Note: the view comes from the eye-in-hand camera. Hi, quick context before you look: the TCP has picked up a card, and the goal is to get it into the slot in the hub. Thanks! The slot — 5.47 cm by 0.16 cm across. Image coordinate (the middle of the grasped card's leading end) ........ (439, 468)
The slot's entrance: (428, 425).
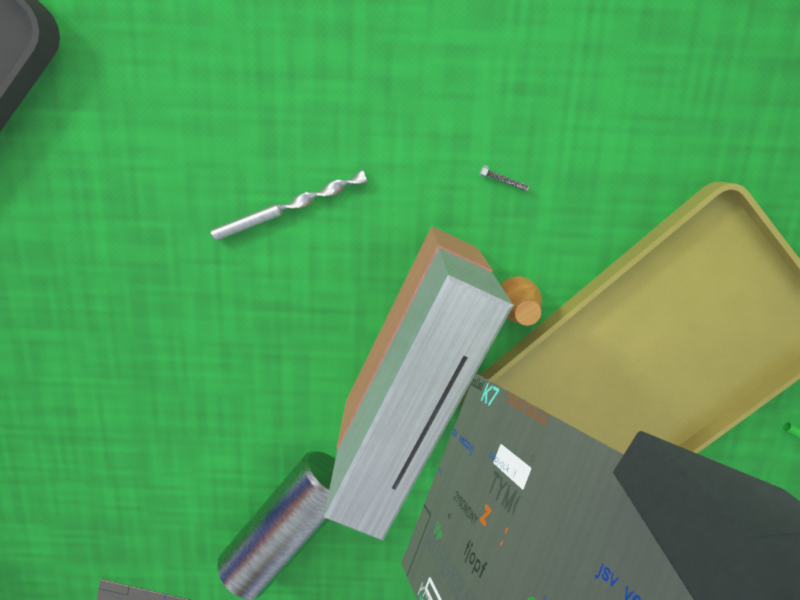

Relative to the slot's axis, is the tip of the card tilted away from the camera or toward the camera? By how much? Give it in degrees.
11 deg away
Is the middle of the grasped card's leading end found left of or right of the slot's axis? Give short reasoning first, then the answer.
Tip at (439, 468), slot at (428, 425)
Gap along the axis ≈ 36.2 mm
Pushed straight in, it lands at (432, 405)
Its miss has a component of 6.0 px right
Scale that way ≈ 3.02 px/mm
Offset = 6.0 / 3.02 = 2.0 mm
=> Right
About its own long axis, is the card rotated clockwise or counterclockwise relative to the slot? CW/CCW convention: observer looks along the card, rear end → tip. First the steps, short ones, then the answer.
Across its tip, its midline runs from (404, 558) to (474, 378)
Matched to the slot, that would run from (401, 557) to (476, 379)
So it's rolled about 2° counterclockwise
=> Counterclockwise
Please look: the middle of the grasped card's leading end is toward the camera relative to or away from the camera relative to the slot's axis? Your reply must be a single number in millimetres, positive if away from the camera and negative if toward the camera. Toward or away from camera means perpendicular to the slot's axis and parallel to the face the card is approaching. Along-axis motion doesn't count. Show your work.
Tip at (439, 468), slot at (428, 425)
Gap along the axis ≈ 36.2 mm
Pushed straight in, it lands at (432, 405)
Its miss has a component of 19.8 px toward the camera
Scale that way ≈ 2.71 px/mm
Offset = 19.8 / 2.71 = 7.3 mm
=> -7.3
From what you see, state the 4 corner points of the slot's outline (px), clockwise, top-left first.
(462, 357), (467, 359), (396, 488), (392, 486)
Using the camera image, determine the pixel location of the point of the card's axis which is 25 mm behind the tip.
(472, 509)
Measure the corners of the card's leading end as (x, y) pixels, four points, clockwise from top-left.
(472, 378), (475, 379), (405, 559), (402, 558)
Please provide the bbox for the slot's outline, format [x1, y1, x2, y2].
[392, 357, 467, 488]
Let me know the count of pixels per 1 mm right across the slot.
3.0
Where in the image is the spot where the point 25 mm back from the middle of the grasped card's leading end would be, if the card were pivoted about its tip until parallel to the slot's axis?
(446, 532)
